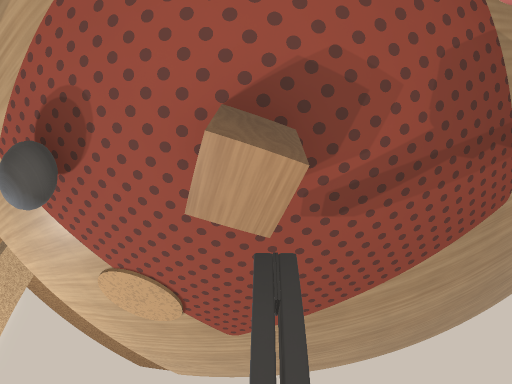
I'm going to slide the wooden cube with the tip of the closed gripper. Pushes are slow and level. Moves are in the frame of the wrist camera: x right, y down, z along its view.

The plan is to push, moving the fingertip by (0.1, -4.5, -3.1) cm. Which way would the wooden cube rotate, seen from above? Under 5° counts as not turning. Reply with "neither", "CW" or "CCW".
CCW

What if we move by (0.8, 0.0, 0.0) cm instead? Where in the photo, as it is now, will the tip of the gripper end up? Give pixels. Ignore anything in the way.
(288, 262)

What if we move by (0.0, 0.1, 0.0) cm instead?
(274, 263)

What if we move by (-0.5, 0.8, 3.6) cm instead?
(262, 258)

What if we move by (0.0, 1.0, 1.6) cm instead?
(272, 270)

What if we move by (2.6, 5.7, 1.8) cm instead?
(306, 328)
